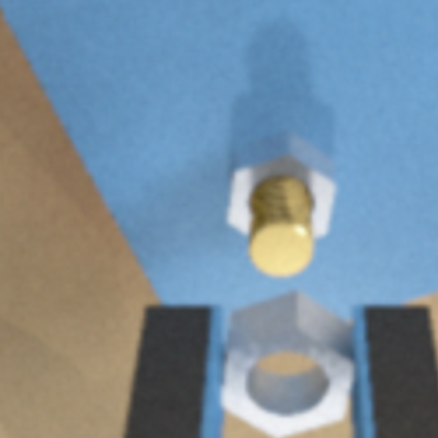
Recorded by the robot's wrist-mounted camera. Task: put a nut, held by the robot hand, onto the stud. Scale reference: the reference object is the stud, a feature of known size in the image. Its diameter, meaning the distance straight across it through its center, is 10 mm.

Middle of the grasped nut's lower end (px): [286, 344]
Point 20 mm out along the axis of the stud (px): [280, 332]

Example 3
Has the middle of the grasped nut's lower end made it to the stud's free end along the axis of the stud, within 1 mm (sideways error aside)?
No
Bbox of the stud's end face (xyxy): [248, 223, 312, 277]

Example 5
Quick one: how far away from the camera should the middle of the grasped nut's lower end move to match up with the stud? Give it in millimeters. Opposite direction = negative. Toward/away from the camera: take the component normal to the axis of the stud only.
0
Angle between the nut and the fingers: 0 degrees
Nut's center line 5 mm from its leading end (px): [286, 367]
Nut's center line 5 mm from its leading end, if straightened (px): [286, 367]
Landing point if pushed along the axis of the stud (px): [286, 249]
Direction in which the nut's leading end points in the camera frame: [0.00, -0.52, 0.85]

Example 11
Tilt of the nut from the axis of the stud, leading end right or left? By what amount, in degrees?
0 degrees
